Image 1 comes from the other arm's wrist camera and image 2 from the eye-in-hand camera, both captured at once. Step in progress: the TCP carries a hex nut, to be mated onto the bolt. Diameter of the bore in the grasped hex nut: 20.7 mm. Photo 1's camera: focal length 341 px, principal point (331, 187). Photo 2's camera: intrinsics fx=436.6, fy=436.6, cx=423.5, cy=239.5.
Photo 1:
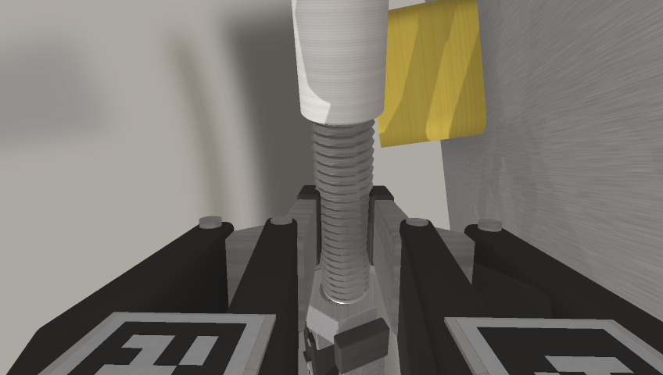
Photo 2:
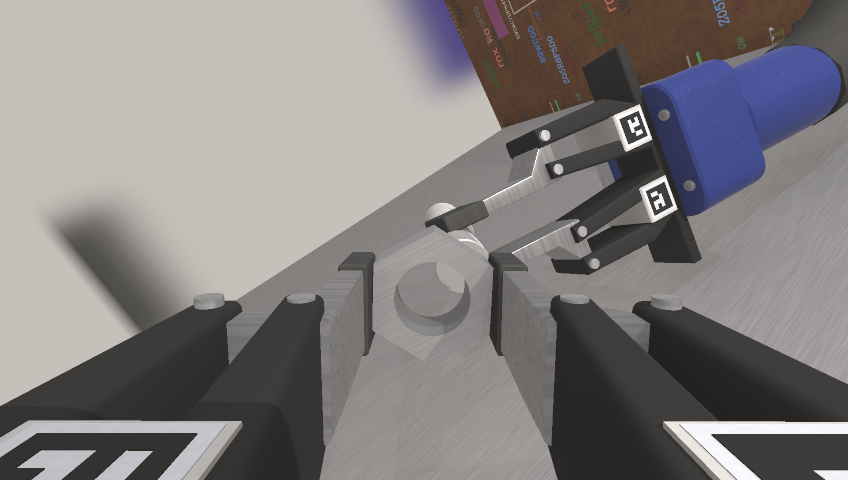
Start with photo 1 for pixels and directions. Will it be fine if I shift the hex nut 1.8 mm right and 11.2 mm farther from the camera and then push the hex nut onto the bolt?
Not yet. That move goes the wrong way. Move the hex nut 1.8 mm right and 11.2 mm closer to the camera. Then push it straight on.
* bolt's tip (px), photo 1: (345, 286)
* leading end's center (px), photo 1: (341, 288)
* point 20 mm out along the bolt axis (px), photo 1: (346, 318)
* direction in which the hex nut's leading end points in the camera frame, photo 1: [-0.04, -0.86, -0.51]
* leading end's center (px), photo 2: (431, 284)
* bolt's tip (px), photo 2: (463, 267)
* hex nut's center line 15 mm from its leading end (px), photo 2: (432, 297)
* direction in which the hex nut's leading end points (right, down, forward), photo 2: [0.00, -0.14, 0.99]
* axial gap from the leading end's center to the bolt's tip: 13.3 mm
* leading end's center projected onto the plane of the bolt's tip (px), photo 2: (430, 274)
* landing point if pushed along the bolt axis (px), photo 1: (341, 266)
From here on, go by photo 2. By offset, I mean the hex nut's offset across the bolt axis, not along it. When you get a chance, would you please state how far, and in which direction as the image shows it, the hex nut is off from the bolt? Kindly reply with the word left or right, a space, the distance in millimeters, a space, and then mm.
left 11.1 mm
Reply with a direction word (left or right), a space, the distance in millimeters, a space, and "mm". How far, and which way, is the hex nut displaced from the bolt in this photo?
left 11.1 mm
